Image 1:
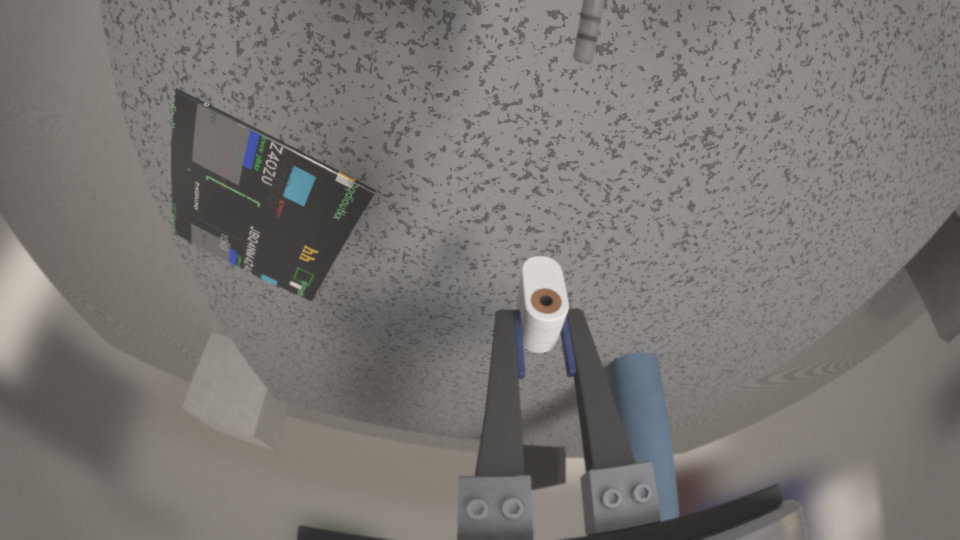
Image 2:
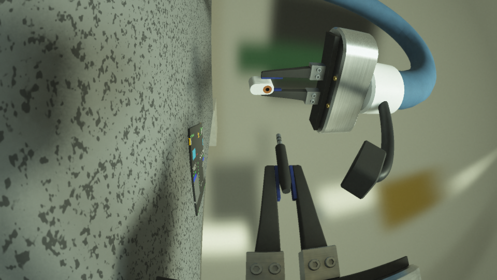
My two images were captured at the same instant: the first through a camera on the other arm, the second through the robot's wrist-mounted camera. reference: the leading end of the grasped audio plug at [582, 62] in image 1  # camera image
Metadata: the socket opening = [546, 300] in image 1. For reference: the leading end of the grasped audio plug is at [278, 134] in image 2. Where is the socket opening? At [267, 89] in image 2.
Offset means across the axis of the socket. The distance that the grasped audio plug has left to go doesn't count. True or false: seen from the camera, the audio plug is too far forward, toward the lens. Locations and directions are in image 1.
False

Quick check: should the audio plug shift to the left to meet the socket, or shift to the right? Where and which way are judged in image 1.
It should shift to the right.

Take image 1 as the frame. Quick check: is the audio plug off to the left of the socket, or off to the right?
It's off to the left.

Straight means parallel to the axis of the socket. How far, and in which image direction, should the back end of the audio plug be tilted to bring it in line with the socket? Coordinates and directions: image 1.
3.2° to the left

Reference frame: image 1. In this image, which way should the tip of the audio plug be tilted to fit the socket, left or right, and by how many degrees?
Right, 3.2 degrees

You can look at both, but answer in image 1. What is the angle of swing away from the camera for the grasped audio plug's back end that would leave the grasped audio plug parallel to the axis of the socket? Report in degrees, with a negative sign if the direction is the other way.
-7.0

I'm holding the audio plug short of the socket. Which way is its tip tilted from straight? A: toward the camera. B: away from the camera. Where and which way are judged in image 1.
A
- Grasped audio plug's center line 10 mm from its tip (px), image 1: [592, 8]
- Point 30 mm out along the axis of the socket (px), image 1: [565, 220]
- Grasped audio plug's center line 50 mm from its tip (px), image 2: [286, 190]
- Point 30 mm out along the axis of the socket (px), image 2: [272, 106]
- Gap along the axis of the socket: 65 mm
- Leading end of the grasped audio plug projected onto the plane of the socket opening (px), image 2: [265, 90]
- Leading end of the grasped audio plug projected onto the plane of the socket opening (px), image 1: [539, 295]

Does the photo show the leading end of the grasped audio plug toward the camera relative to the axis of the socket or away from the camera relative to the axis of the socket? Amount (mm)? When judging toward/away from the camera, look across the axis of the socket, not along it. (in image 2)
Away, 1 mm
